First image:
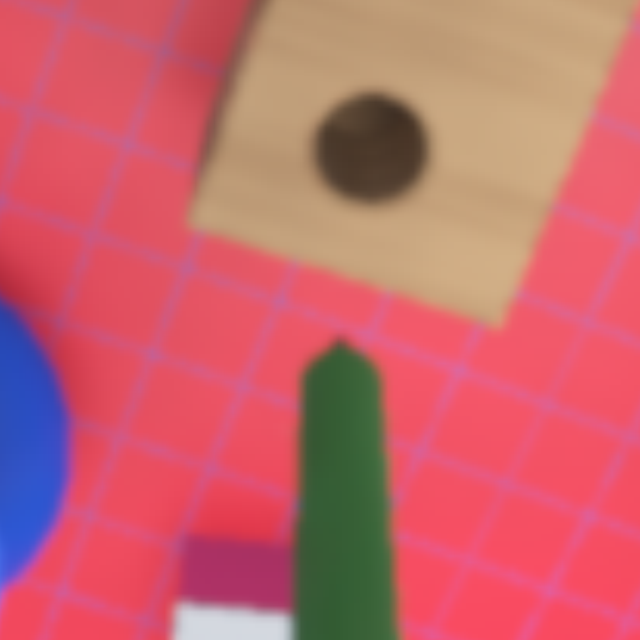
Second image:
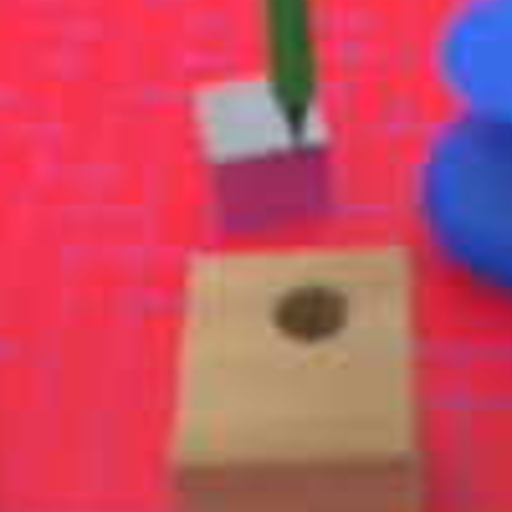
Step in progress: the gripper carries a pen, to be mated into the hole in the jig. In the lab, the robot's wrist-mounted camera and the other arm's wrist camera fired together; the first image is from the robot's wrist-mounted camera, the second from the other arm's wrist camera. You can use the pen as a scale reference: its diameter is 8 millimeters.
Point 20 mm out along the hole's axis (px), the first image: (380, 202)
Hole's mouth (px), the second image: (311, 310)
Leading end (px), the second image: (298, 146)
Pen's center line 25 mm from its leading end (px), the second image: (287, 20)
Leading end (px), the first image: (340, 338)
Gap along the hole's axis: 24 mm
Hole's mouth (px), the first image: (371, 151)
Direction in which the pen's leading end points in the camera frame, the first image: [-0.03, -0.57, 0.82]
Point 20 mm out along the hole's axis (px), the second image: (302, 221)
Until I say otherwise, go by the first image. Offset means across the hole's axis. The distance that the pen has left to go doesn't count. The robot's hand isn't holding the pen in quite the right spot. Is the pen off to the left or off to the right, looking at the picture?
It's off to the left.
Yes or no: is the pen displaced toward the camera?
No
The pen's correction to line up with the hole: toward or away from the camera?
Toward
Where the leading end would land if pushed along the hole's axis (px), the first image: (335, 261)
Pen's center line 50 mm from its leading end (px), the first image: (345, 598)
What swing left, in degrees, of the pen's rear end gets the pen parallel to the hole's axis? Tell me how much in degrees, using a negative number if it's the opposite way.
-1
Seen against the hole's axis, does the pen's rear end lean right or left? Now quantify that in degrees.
Left, 1°
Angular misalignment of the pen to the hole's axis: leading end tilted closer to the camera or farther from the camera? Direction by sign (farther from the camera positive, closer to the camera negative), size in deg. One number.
-2
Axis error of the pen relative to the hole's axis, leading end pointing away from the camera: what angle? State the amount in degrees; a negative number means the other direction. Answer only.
-2
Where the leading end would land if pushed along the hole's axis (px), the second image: (309, 254)
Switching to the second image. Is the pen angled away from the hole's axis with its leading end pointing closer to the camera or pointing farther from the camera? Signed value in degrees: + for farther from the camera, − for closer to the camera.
-2
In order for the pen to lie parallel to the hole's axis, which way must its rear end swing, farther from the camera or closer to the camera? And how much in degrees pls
Closer, 2°
